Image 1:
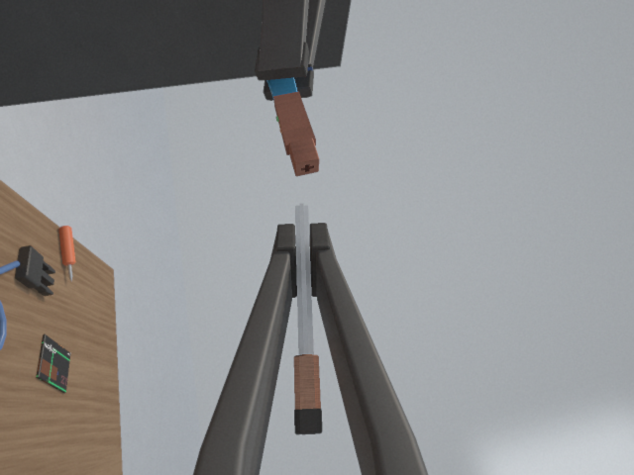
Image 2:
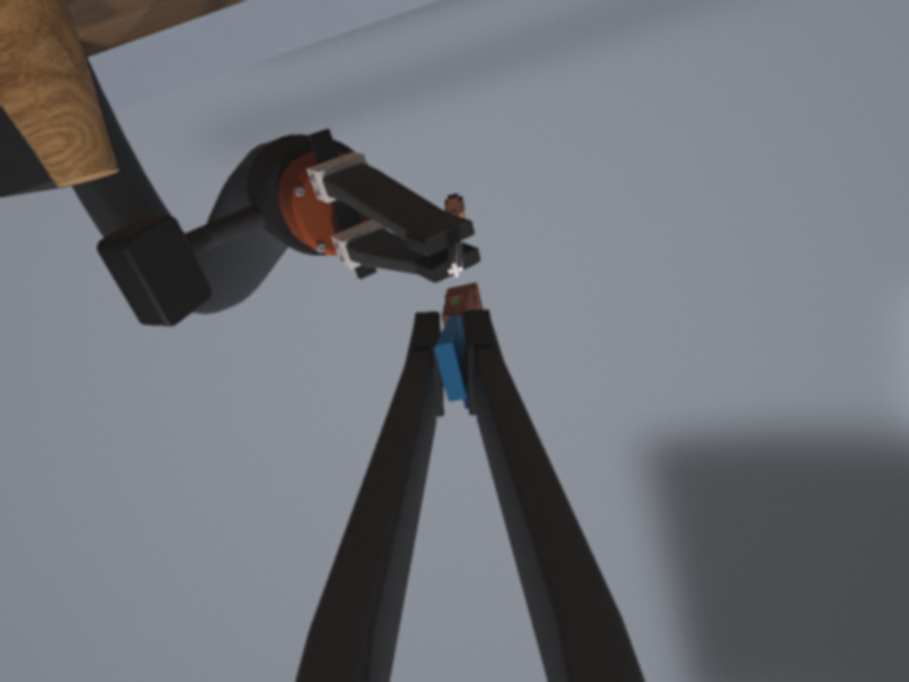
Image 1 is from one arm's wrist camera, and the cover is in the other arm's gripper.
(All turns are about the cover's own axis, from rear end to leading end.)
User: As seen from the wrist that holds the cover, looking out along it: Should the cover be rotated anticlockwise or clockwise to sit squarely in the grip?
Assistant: Clockwise
